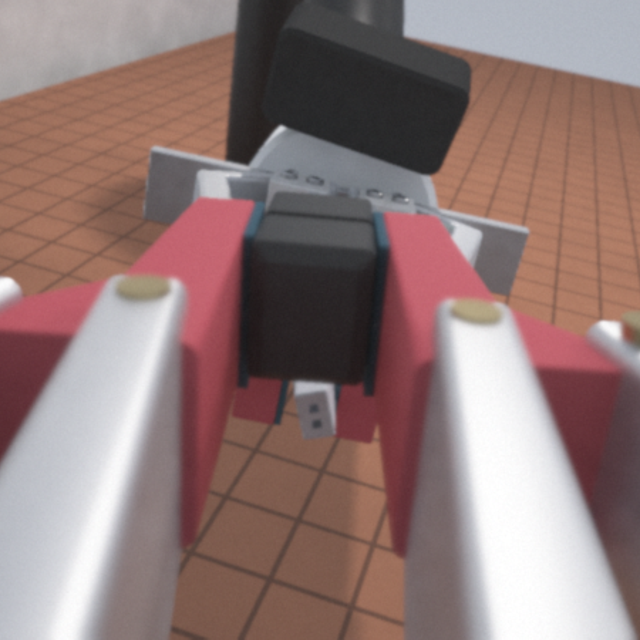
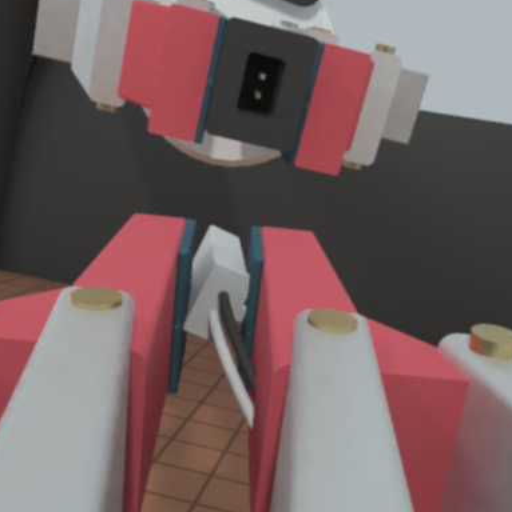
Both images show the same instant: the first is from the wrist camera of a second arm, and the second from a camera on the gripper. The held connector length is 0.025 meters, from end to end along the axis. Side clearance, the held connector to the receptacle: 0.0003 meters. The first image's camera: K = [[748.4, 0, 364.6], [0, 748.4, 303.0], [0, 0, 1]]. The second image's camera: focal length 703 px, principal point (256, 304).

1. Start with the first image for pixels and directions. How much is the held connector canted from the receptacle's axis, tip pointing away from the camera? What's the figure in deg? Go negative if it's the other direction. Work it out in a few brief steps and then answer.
Tip at (315, 416)
10 mm back along its center line: (315, 386)
If it were straight, that would be at (318, 387)
The difference has a component of 1.1 px towards the camera
At about 5.01 px/mm, that's 1.1 / 5.01 = 0.2 mm
Its back end leans asin(0.2 / 10) = 1° that way, so its tip points away from the camera
So: 1

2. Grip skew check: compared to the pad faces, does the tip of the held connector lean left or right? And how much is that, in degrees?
right, 4°

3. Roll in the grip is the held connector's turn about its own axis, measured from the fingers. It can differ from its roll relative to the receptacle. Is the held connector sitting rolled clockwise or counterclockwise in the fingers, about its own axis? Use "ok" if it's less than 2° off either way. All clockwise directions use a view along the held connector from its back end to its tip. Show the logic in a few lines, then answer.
Across its tip, its midline runs from (298, 418) to (331, 413)
Square in the fingers, that would run from (298, 413) to (331, 419)
So it's rolled about 21° clockwise
So: clockwise

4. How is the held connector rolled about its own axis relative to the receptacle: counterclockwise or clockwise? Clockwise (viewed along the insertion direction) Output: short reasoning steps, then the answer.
Across its tip, its midline runs from (298, 418) to (331, 413)
Matched to the receptacle, that would run from (298, 415) to (331, 417)
So it's rolled about 14° clockwise
So: clockwise

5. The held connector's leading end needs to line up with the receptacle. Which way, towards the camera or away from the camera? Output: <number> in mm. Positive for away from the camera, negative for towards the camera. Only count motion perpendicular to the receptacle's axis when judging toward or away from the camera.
-28.2

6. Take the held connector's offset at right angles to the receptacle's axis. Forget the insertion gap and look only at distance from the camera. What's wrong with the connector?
Too far from the camera.

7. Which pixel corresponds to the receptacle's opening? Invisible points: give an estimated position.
(318, 253)

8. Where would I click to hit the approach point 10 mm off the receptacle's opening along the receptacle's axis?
(321, 234)

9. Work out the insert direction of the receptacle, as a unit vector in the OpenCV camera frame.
[0.01, 0.37, -0.93]

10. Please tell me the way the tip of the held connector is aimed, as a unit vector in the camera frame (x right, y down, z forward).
[0.05, 0.40, -0.92]

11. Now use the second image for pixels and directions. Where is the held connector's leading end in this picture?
(213, 254)

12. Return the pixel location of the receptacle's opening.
(260, 86)

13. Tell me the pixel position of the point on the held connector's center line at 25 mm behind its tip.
(218, 304)

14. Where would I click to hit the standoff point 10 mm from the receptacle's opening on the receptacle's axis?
(263, 91)

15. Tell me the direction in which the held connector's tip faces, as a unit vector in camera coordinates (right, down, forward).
[-0.08, -0.34, 0.94]

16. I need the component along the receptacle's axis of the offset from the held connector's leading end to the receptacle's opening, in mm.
0.4 mm

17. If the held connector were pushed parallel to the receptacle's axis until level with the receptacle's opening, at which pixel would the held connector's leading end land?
(213, 253)

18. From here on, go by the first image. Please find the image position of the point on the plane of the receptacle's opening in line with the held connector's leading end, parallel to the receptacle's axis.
(314, 417)

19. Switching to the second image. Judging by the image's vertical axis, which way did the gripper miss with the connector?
Down

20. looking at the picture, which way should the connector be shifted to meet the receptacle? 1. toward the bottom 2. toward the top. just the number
2
